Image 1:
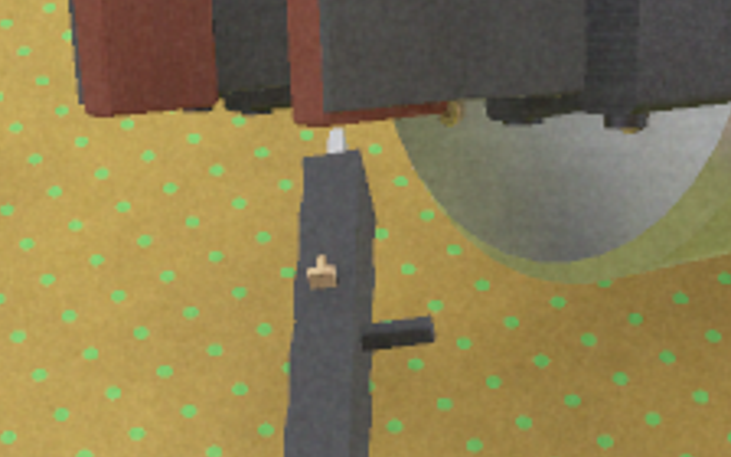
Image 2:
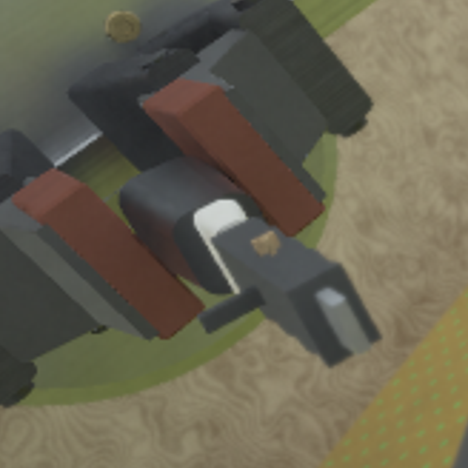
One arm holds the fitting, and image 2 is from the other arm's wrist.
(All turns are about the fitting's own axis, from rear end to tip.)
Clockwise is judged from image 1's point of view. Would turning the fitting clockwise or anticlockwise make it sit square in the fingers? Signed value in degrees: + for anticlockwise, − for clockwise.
-12
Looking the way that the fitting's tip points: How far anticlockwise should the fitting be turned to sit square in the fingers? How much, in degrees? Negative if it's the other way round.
-12
